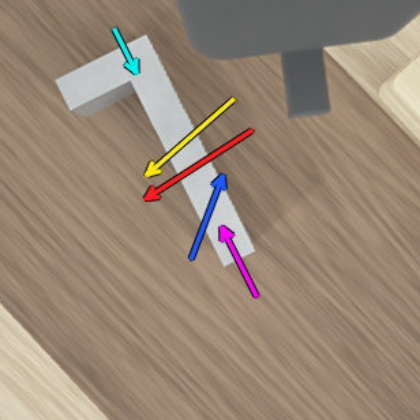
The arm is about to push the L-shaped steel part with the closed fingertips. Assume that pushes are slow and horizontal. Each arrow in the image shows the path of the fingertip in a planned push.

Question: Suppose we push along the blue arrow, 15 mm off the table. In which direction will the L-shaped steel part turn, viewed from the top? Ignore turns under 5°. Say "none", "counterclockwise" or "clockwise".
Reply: counterclockwise
